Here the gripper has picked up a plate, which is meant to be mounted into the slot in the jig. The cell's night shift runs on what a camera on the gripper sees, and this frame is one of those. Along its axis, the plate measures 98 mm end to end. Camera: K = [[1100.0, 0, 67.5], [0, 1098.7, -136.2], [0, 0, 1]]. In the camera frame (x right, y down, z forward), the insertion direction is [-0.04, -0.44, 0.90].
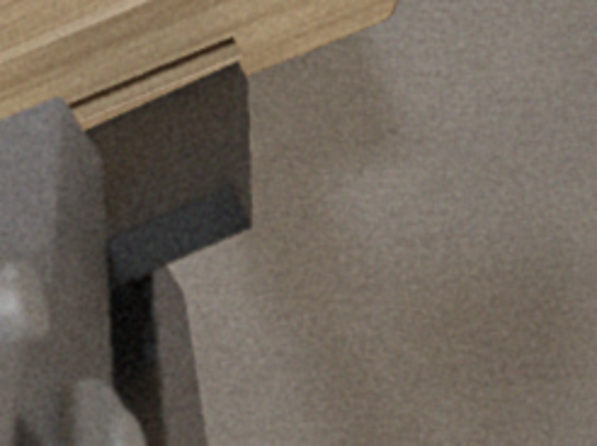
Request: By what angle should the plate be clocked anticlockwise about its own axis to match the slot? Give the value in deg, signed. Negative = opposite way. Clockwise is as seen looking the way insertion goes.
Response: -1

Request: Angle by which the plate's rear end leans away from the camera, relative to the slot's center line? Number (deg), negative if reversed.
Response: -32

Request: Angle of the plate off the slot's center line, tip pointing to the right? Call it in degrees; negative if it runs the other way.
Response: 6

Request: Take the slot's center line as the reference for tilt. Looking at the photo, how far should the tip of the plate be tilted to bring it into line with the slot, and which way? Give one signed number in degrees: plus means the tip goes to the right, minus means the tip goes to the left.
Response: -6°

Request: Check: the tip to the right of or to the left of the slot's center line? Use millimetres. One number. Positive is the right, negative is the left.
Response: 0.2

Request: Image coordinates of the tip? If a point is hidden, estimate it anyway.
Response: [151, 112]

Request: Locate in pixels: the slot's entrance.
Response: [145, 83]

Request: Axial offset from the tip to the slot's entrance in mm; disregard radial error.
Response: 6.1 mm

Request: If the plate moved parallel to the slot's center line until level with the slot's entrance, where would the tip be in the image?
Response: [147, 90]

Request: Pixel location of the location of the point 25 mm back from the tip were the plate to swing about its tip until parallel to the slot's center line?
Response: [168, 215]
